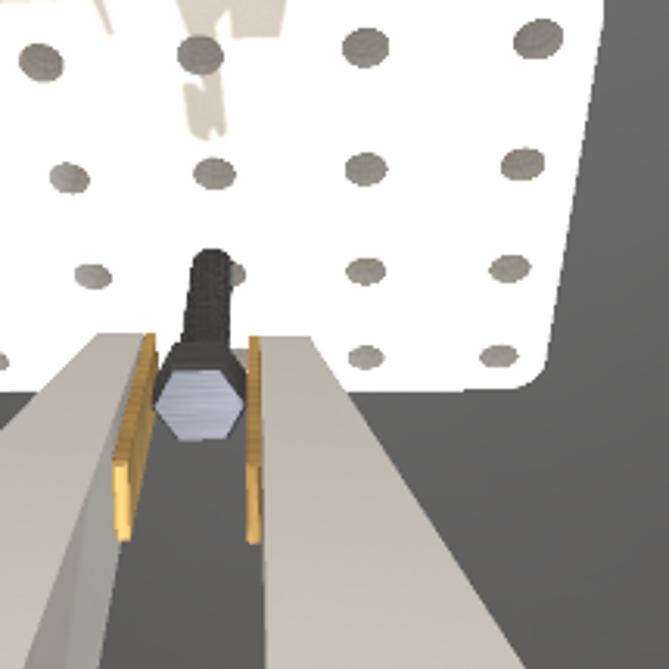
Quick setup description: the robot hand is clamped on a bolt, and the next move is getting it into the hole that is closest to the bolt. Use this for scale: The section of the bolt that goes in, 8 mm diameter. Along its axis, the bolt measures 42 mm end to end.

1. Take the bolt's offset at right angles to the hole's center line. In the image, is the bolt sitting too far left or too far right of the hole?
Right
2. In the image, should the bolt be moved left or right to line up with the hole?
Left
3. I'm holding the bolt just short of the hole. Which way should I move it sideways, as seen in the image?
Left.
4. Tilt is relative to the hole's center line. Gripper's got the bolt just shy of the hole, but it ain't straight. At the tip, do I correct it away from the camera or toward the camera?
Toward
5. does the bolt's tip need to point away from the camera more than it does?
no
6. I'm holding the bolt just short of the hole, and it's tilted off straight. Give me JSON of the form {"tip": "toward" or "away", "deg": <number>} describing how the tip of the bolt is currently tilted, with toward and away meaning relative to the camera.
{"tip": "away", "deg": 18.8}
